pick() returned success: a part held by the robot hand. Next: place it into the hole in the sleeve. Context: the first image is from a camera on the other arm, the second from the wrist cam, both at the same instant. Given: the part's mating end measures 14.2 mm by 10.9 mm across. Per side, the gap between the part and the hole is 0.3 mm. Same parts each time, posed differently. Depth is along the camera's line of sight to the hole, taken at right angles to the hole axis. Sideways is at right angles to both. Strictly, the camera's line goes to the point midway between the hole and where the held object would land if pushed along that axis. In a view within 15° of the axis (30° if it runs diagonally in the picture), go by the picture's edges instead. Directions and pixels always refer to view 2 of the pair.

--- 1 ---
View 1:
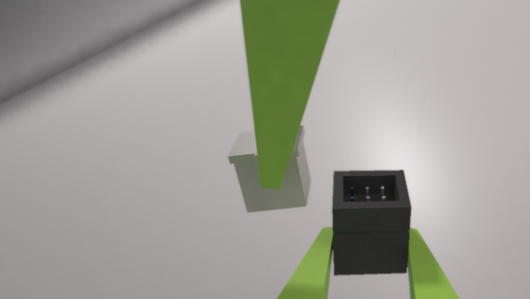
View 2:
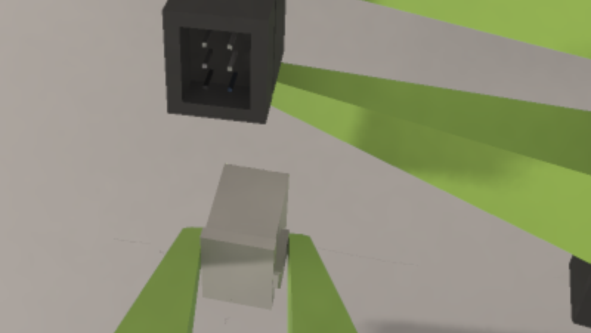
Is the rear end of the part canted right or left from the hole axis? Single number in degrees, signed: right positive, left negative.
0
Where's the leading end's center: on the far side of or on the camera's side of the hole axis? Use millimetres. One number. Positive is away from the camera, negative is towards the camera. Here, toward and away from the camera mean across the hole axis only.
20
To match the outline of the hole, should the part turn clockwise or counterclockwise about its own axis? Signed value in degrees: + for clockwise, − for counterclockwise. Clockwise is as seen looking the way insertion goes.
-1
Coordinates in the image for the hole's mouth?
[215, 69]
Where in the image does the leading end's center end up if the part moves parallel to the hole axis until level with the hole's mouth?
[259, 181]
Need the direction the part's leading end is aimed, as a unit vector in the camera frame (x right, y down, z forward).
[0.20, -0.61, 0.76]

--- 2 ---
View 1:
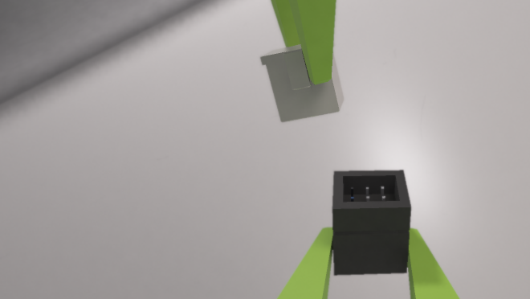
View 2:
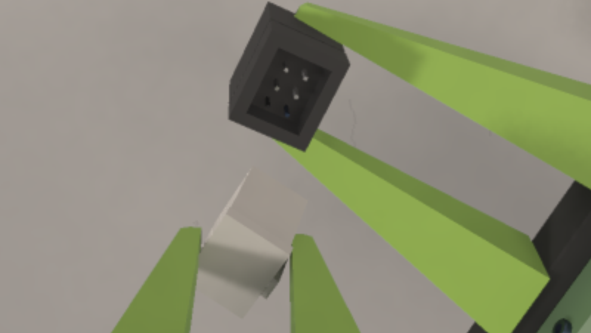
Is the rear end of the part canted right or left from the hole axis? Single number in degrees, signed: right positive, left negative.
-17
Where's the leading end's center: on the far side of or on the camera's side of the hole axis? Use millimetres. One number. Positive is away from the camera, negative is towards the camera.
12
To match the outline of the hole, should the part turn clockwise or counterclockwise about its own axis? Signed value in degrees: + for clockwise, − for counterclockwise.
-4
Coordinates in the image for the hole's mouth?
[288, 92]
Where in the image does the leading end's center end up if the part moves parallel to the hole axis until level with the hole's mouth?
[258, 153]
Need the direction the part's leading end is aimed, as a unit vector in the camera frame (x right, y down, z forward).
[0.28, -0.36, 0.89]

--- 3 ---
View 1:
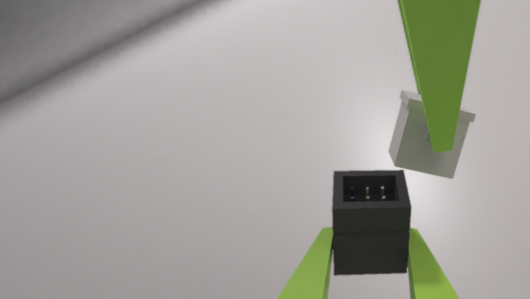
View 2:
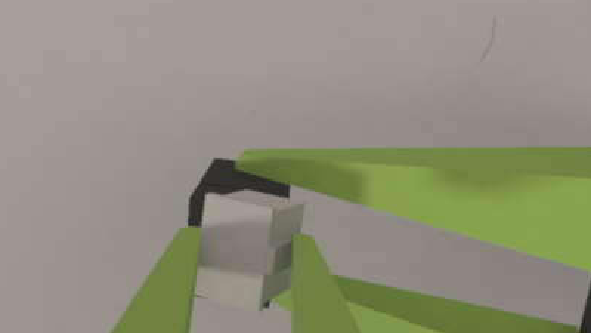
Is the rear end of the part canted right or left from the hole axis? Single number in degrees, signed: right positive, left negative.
-18
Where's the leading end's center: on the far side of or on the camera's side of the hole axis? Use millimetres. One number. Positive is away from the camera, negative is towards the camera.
-13
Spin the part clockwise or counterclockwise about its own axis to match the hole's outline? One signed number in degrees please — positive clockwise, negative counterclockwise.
0
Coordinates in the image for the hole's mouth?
[228, 253]
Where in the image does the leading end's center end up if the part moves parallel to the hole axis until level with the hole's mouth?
[281, 206]
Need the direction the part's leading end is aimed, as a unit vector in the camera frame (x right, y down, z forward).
[0.40, 0.08, 0.91]

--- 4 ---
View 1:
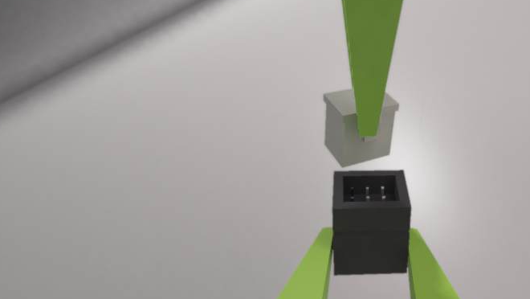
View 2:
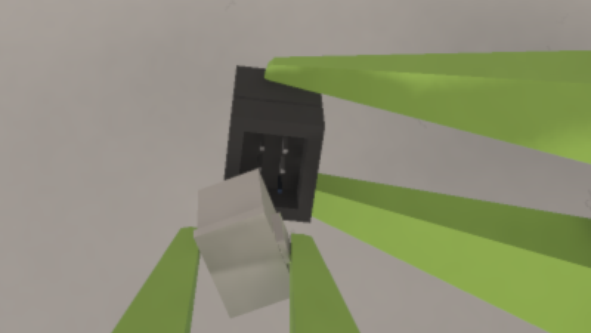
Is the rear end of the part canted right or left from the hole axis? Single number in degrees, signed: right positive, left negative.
5
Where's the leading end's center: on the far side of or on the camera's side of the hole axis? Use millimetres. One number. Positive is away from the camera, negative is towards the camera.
3
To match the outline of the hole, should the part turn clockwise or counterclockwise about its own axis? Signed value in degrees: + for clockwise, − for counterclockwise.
26
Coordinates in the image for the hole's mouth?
[271, 171]
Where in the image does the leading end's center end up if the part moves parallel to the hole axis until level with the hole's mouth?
[244, 185]
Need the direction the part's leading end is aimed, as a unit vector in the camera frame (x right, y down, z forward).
[-0.04, -0.30, 0.95]

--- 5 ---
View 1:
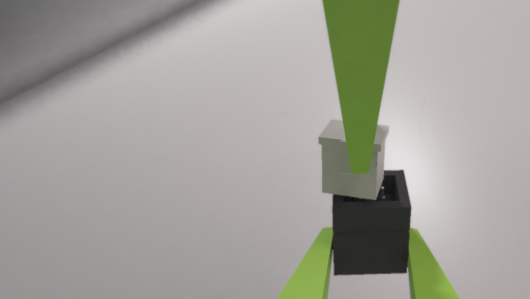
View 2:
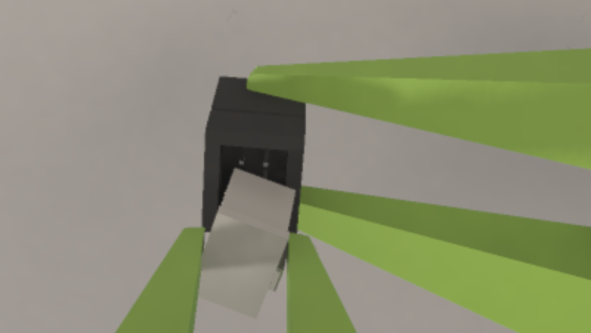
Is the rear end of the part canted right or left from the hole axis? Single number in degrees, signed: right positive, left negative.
-5
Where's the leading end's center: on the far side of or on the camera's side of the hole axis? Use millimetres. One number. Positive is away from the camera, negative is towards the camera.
4
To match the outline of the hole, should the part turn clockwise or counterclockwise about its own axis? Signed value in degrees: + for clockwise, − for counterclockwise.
-15
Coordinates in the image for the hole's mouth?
[251, 186]
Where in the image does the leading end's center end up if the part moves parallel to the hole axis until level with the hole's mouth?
[252, 208]
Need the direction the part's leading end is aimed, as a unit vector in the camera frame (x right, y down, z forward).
[0.16, -0.31, 0.94]

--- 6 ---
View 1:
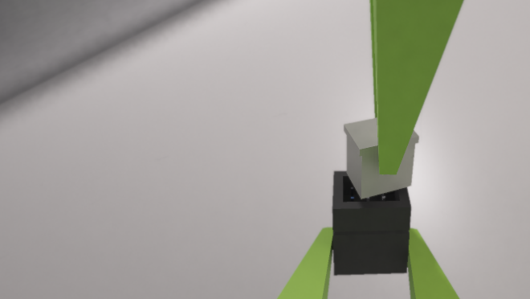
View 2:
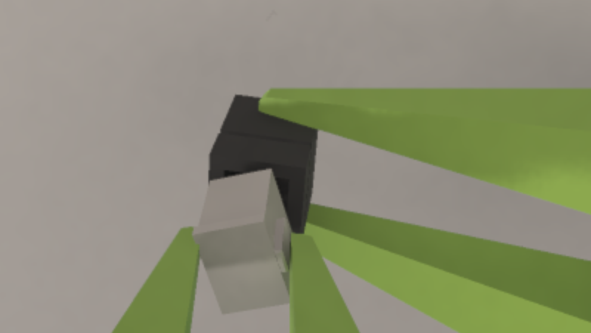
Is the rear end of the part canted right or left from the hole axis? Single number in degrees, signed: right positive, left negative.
5
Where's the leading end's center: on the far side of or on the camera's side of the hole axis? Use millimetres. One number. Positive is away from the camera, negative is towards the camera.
-2
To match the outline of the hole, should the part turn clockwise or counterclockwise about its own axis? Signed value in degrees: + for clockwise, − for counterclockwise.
19
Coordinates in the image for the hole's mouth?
[254, 210]
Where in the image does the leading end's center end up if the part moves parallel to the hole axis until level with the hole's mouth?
[254, 199]
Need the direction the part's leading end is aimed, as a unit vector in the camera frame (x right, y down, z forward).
[0.10, -0.39, 0.92]
